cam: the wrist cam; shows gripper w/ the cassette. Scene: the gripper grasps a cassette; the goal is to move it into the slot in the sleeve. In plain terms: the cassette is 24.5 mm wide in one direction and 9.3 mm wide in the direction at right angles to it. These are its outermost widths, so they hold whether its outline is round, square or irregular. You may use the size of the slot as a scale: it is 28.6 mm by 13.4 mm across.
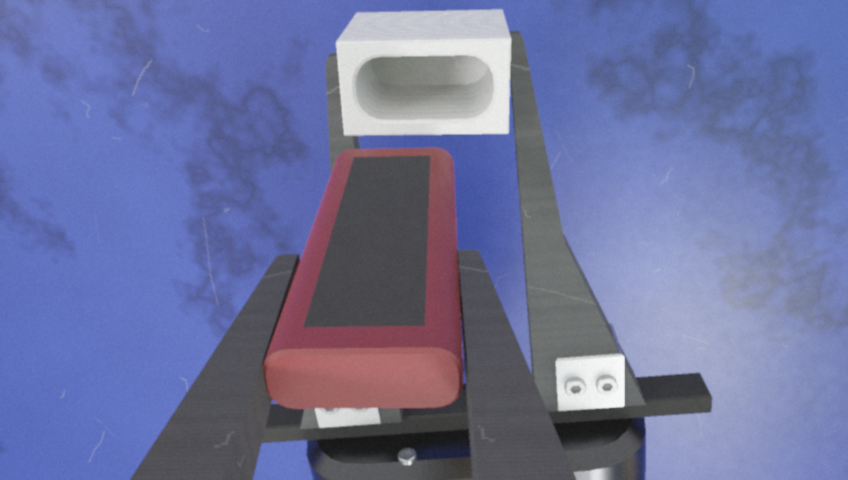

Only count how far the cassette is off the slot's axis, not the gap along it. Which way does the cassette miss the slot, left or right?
left
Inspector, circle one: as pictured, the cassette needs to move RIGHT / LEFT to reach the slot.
Right
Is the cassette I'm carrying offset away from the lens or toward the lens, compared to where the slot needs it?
It's offset away from the lens.
